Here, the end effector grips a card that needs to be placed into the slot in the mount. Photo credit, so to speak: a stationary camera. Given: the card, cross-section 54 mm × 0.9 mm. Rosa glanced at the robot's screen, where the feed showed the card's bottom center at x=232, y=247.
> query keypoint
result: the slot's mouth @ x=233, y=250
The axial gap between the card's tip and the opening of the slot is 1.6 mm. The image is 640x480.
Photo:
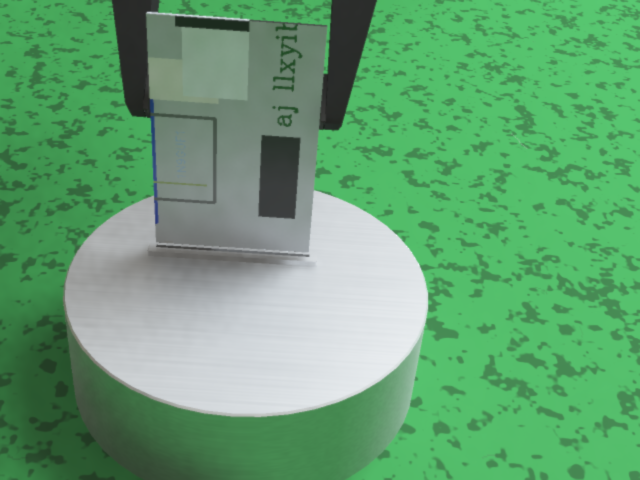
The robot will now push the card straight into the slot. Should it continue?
Yes. It's lined up and straight, so slide it straight in.

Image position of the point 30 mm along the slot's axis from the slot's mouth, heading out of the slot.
x=234, y=180

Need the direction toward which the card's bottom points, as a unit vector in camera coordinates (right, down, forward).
[-0.07, 0.79, 0.60]

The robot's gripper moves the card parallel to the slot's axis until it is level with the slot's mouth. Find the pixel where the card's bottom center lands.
x=232, y=250

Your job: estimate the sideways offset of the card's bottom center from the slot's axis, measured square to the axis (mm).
0.2
